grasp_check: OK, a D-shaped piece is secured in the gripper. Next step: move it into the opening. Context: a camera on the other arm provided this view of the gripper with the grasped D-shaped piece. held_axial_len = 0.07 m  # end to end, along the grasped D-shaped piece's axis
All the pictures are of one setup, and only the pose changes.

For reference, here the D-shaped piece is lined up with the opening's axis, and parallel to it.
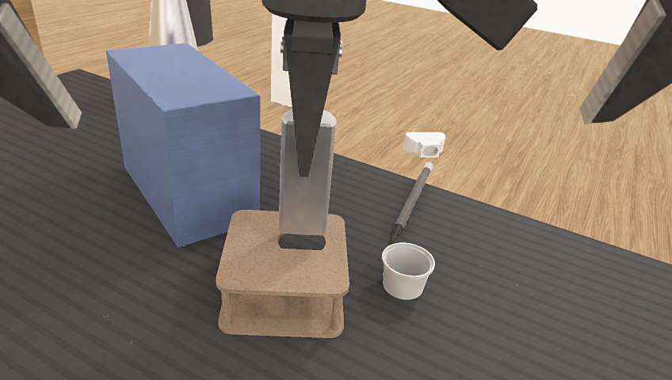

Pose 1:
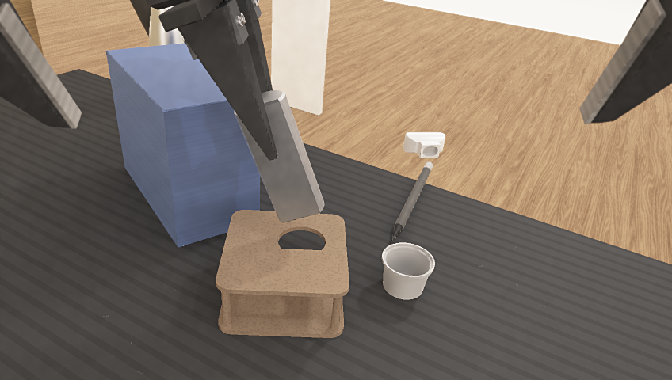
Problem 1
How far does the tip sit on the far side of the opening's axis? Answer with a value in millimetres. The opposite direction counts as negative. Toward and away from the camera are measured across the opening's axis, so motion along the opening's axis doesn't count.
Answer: +2.6

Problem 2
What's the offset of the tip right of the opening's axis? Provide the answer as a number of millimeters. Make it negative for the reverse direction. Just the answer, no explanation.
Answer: -0.9

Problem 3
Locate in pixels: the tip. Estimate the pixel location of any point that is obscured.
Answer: (302, 211)

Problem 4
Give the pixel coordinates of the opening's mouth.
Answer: (301, 240)

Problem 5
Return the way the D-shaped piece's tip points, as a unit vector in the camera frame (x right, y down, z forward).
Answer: [0.29, 0.83, 0.47]

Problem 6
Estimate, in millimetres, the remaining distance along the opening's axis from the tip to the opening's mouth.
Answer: 19.0 mm

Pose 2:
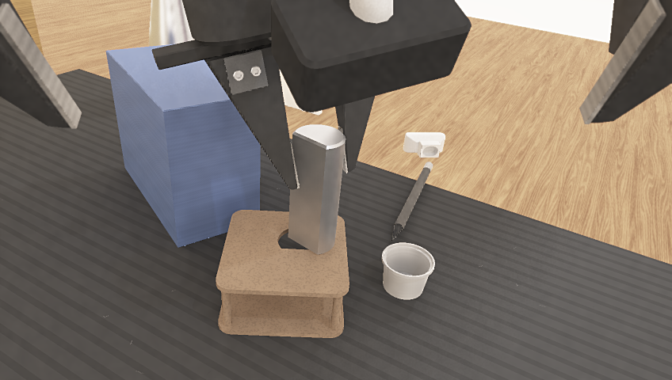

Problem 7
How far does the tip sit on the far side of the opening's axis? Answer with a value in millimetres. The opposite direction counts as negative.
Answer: -0.2

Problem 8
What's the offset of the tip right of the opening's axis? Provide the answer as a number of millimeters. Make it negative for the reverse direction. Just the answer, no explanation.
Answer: +5.7

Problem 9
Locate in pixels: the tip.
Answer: (311, 241)

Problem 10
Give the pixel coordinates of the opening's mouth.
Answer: (301, 240)

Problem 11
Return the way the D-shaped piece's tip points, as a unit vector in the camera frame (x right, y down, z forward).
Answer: [-0.08, 0.84, 0.53]

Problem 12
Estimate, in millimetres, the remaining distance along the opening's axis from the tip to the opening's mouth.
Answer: 0.2 mm

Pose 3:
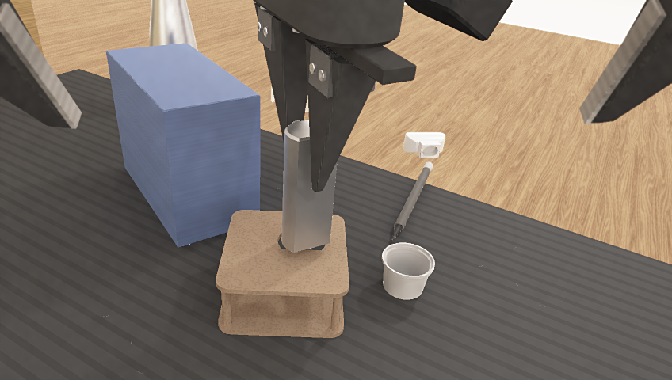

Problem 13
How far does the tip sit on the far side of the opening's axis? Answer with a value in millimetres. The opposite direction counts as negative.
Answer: -6.7

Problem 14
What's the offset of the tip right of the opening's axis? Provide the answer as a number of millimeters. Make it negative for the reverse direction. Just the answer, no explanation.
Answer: +2.3

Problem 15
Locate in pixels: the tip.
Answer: (305, 241)

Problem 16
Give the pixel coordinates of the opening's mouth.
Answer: (301, 240)

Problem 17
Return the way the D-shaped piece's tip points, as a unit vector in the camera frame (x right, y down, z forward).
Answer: [-0.07, 0.86, 0.51]

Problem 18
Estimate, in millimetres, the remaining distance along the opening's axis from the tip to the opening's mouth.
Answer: 4.6 mm

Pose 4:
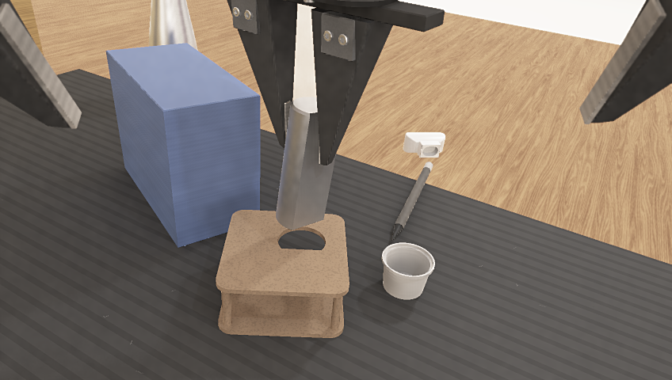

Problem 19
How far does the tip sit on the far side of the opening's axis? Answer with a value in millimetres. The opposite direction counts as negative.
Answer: +1.1

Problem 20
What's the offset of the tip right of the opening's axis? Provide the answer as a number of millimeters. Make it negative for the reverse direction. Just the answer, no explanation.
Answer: -2.1

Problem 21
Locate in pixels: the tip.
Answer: (299, 219)

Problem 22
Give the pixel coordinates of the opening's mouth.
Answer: (301, 240)

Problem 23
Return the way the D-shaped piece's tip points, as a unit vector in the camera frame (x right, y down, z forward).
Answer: [-0.17, 0.85, 0.49]

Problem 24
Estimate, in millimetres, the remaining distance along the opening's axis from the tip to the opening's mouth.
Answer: 14.7 mm

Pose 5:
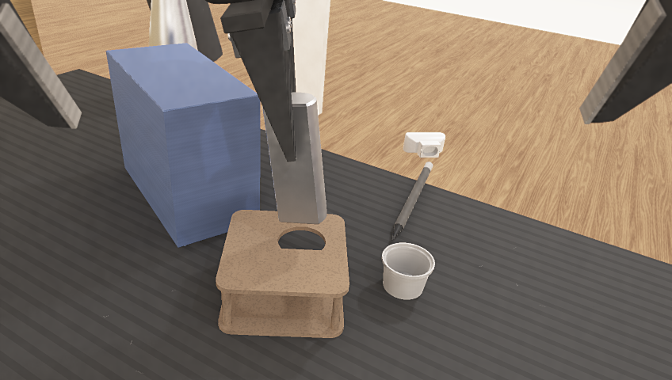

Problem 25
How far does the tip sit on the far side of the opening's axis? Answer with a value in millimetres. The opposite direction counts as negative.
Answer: 0.0

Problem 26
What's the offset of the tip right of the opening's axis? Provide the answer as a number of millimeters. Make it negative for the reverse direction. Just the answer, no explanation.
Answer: -0.2

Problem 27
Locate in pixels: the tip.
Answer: (303, 217)

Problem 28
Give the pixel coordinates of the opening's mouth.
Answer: (301, 240)

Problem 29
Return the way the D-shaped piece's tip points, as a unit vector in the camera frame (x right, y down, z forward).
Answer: [0.08, 0.88, 0.46]

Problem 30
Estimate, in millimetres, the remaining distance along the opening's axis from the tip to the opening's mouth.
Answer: 17.1 mm

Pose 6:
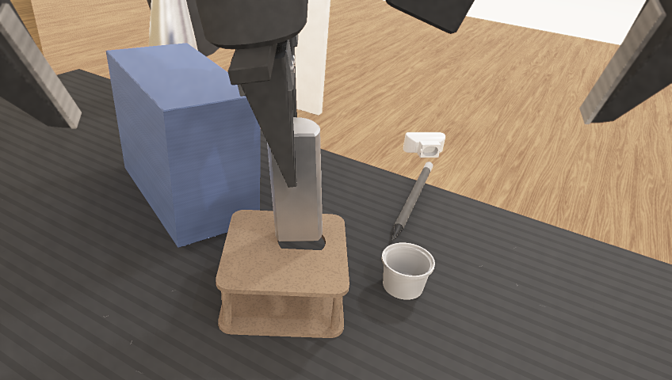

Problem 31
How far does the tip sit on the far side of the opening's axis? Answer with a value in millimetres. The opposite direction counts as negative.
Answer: +3.0

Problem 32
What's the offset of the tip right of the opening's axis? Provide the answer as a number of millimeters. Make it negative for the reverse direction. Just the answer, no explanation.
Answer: -1.9

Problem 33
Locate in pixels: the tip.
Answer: (299, 233)

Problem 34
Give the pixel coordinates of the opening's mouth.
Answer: (301, 240)

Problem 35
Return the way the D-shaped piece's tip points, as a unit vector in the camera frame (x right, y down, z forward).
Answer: [0.01, 0.83, 0.55]

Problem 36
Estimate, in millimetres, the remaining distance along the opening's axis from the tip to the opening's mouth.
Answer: 2.7 mm

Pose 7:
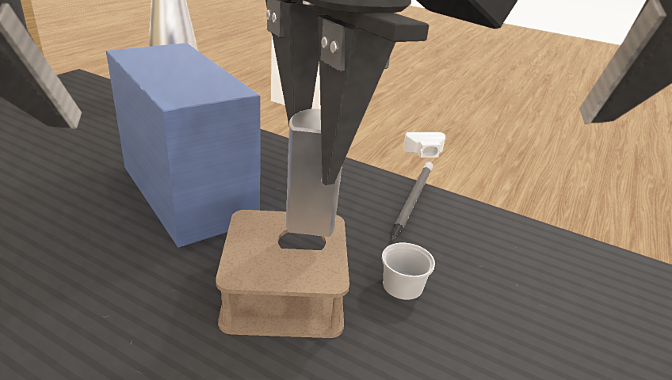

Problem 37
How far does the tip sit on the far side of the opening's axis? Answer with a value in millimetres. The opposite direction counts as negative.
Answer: -2.9

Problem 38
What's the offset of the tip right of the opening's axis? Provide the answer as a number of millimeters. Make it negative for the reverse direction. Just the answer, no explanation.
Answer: +4.3

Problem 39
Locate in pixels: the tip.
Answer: (310, 226)

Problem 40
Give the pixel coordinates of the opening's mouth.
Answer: (301, 240)

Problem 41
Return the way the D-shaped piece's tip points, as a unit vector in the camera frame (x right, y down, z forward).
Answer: [-0.08, 0.77, 0.64]

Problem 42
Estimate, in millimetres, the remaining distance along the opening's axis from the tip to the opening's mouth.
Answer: 12.9 mm
